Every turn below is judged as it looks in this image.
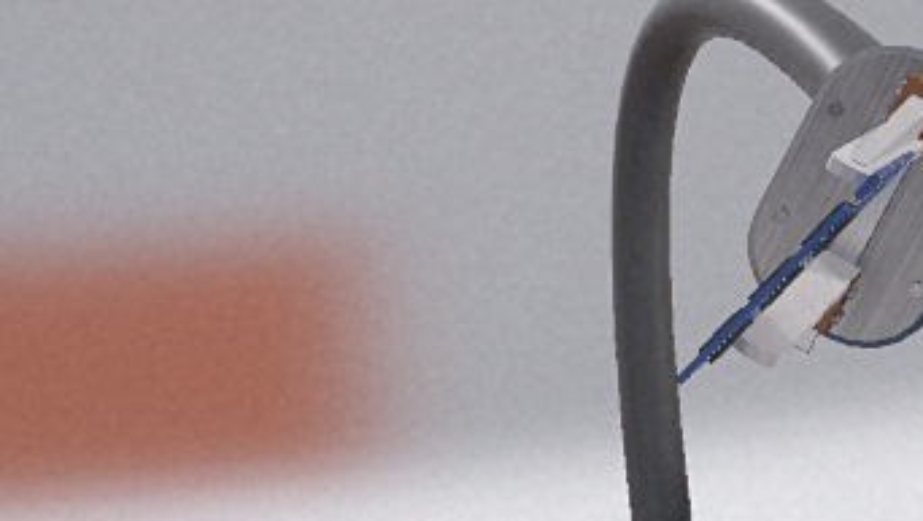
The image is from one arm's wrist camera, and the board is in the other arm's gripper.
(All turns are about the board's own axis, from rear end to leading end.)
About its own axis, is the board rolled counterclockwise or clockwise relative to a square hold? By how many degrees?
Clockwise, 15 degrees
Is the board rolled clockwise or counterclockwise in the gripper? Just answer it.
Clockwise
